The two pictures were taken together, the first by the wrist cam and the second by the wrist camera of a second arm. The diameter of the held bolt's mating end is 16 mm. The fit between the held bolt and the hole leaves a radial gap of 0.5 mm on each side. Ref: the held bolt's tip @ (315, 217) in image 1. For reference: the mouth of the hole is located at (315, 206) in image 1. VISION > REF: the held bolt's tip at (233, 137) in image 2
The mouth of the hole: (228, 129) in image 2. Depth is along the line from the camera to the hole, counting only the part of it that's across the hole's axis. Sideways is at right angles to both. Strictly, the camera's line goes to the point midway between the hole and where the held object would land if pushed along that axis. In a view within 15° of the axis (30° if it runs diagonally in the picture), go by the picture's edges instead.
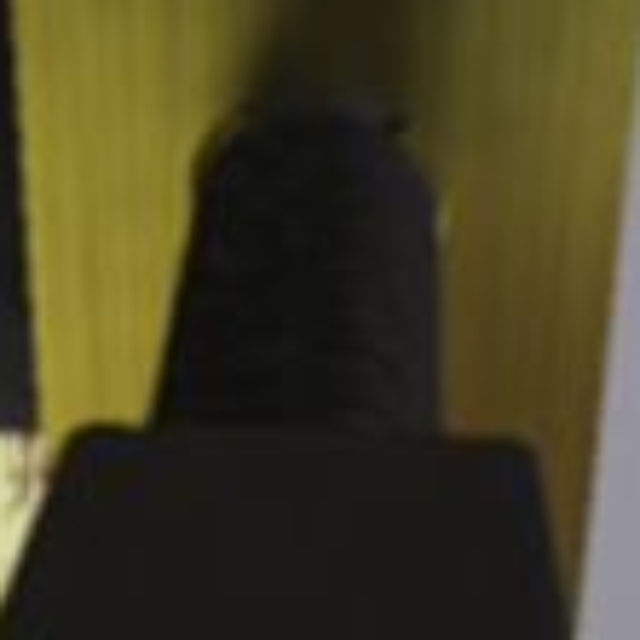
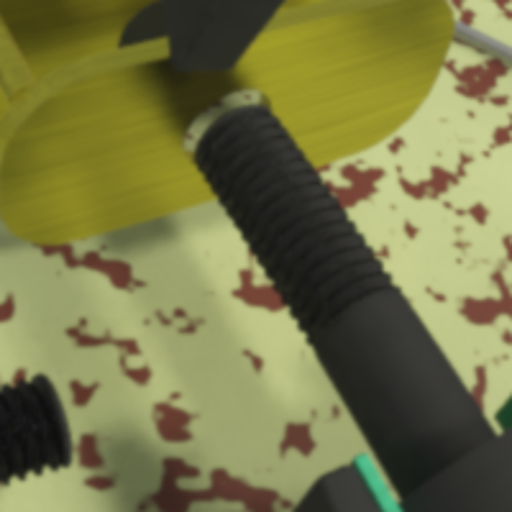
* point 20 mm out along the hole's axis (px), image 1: (300, 367)
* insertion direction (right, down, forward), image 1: [-0.04, -0.53, 0.85]
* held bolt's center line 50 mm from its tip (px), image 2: (397, 384)
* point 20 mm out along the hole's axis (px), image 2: (289, 217)
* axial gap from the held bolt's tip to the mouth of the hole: 1.9 mm
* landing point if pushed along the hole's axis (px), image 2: (227, 129)
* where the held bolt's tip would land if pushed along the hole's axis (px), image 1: (316, 204)
